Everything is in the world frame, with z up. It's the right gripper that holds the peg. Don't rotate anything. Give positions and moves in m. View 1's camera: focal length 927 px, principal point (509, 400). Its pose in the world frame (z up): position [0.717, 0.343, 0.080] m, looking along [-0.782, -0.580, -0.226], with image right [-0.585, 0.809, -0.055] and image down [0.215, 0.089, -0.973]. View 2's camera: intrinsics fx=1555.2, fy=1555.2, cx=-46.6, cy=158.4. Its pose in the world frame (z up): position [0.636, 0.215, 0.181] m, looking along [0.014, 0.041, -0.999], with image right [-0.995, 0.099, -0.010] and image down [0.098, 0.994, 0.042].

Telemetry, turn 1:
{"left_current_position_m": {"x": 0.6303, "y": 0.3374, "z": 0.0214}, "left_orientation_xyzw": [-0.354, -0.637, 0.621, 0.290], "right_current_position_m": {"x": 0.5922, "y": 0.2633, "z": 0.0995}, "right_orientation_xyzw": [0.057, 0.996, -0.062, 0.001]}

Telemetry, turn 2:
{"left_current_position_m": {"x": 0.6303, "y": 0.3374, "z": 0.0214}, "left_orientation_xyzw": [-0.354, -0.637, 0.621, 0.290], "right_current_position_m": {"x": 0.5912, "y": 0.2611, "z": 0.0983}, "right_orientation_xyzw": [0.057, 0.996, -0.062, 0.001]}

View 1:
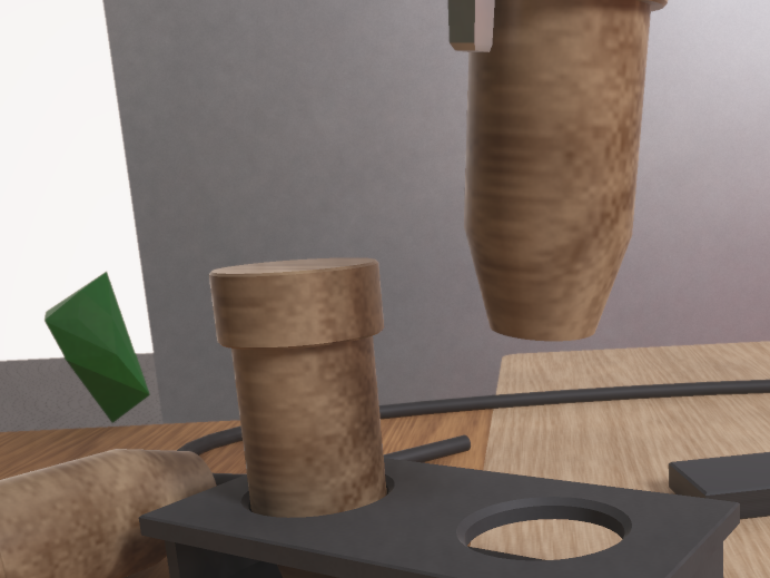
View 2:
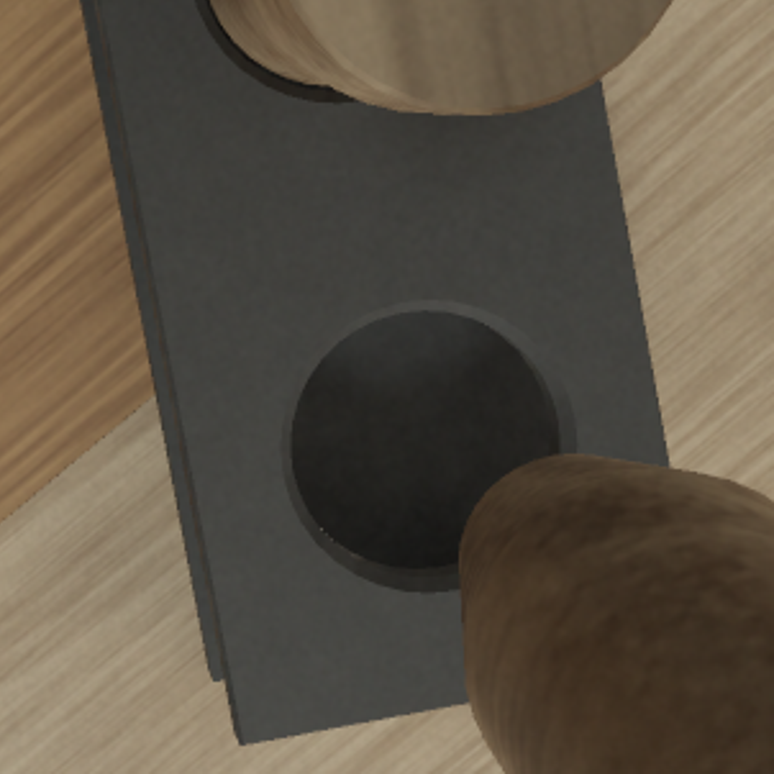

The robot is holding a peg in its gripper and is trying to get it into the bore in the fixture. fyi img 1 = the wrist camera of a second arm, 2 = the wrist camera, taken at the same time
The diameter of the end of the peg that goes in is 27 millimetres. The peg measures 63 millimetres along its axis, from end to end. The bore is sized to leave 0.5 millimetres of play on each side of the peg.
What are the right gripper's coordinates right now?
{"x": 0.5912, "y": 0.2611, "z": 0.0983}
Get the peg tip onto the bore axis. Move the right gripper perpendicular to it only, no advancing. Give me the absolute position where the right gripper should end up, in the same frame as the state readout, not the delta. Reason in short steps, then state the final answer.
Now at {"x": 0.5912, "y": 0.2611, "z": 0.0983}
Move by {"x": 0.0009, "y": -0.0011, "z": 0.0000}
x: 0.5912 + 0.0009 = 0.5921
y: 0.2611 - 0.0011 = 0.2600
z: 0.0983 + 0.0000 = 0.0983
Answer: {"x": 0.5921, "y": 0.2600, "z": 0.0983}
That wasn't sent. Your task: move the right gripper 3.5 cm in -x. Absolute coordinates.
{"x": 0.5562, "y": 0.2611, "z": 0.0983}
